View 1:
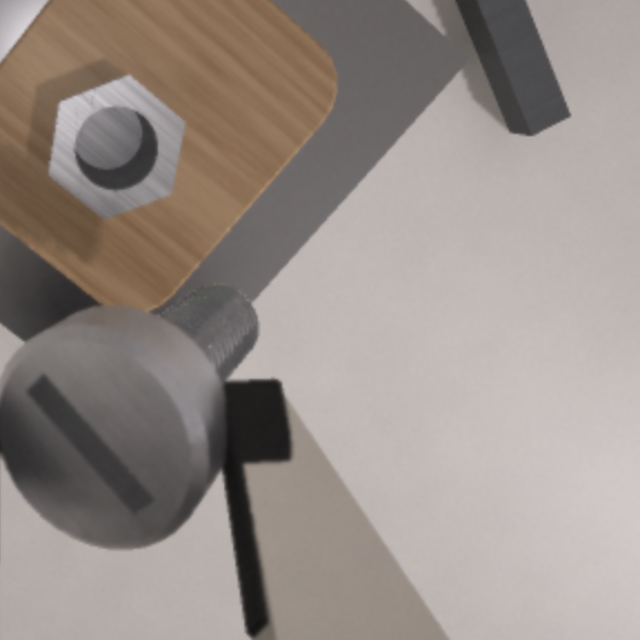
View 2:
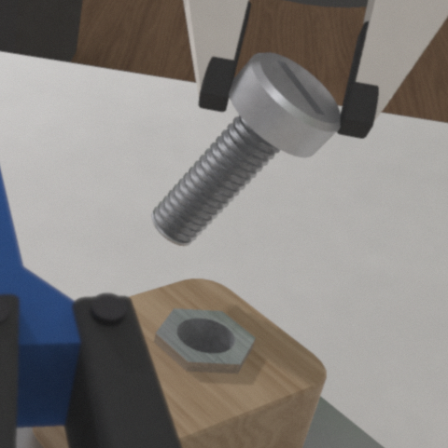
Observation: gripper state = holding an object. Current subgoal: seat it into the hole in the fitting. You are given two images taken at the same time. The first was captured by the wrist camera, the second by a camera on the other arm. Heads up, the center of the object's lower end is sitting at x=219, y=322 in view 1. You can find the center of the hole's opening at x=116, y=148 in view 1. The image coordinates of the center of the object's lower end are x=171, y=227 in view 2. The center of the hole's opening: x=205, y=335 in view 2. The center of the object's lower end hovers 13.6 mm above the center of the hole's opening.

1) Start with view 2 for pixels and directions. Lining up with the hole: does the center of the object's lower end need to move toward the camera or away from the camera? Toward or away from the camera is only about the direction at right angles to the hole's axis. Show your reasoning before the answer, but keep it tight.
Leading end at x=171, y=227, hole at x=205, y=335
Gap along the axis ≈ 13.6 mm
Pushed straight in, it lands at x=163, y=264
Its miss has a component of 60.3 px away from the camera
Scale that way ≈ 1.84 px/mm
Offset = 60.3 / 1.84 = 32.8 mm
Answer: toward
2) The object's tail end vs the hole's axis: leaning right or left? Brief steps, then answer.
Leading end at x=171, y=227
50 mm back along its center line: x=279, y=110
If it were straight, that would be at x=202, y=74
The difference has a component of 83.4 px right
At about 3.7 px/mm, that's 83.4 / 3.7 = 22.5 mm
Its tail end leans asin(22.5 / 50) = 27° that way, so its leading end points left
Answer: right
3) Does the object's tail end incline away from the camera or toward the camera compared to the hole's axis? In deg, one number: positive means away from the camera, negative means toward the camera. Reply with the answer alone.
-3
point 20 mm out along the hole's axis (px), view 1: x=123, y=160
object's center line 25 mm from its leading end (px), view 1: x=175, y=362
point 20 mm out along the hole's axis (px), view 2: x=219, y=277
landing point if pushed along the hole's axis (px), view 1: x=206, y=301
